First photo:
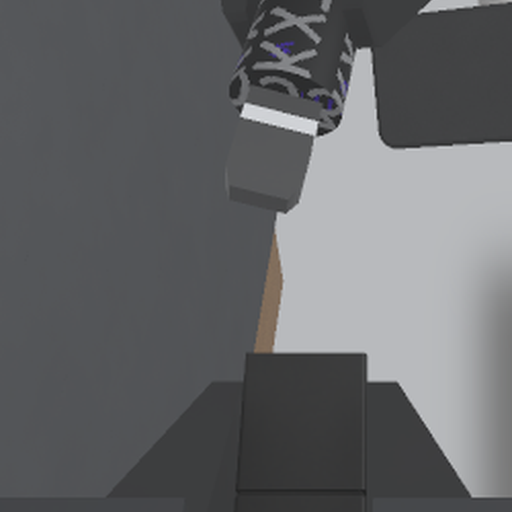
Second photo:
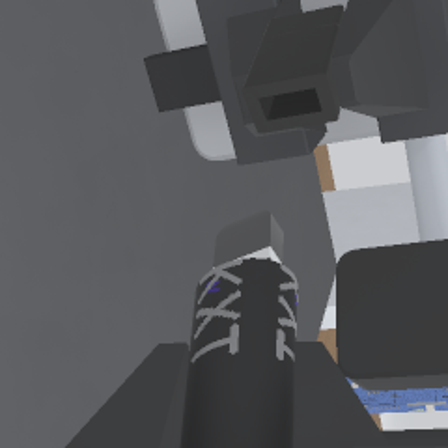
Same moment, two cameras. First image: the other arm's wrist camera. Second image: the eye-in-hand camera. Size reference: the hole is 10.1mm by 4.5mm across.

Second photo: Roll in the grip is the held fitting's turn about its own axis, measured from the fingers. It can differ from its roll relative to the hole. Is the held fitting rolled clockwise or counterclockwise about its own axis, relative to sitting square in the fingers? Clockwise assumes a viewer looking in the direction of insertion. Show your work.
Across its leading end, its midline runs from [230, 232] to [270, 216]
Square in the fingers, that would run from [227, 224] to [273, 224]
So it's rolled about 26° counterclockwise
=> counterclockwise
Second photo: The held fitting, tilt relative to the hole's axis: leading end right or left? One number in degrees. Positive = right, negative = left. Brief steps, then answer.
Leading end at [250, 224]
30 mm back along its center line: [241, 364]
If it were straight, that would be at [205, 369]
The difference has a component of 32.5 px right
At about 7.48 px/mm, that's 32.5 / 7.48 = 4.3 mm
Its tail end leans asin(4.3 / 30) = 8° that way, so its leading end points left
=> -8
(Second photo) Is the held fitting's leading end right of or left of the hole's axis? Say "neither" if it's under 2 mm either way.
neither
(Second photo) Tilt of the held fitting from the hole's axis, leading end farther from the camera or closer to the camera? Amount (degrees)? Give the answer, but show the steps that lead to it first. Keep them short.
Leading end at [250, 224]
30 mm back along its center line: [241, 364]
If it were straight, that would be at [205, 369]
The difference has a component of 12.4 px closer to the camera
At about 4.47 px/mm, that's 12.4 / 4.47 = 2.8 mm
Its tail end leans asin(2.8 / 30) = 5° that way, so its leading end points farther from the camera
=> farther, 5°
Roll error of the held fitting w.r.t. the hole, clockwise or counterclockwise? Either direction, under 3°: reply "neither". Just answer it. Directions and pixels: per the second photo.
counterclockwise
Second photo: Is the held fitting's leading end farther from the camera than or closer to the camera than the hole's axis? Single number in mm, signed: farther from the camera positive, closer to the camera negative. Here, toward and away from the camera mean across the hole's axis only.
11.4
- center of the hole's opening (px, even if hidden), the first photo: [308, 368]
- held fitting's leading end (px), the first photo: [258, 199]
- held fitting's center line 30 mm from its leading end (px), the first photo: [306, 31]
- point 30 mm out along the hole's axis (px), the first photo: [315, 177]
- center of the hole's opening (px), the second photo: [290, 104]
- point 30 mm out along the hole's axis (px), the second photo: [255, 219]
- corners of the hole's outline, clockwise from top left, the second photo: [258, 98], [315, 88], [322, 111], [266, 120]
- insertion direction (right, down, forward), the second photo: [0.15, -0.70, 0.70]
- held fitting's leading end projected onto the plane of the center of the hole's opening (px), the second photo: [271, 155]
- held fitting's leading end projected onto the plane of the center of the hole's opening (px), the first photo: [248, 334]
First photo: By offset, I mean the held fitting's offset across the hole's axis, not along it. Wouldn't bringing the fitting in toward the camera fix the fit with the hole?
No
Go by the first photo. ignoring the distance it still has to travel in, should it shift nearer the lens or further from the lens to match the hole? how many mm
further from the lens, 8.6 mm
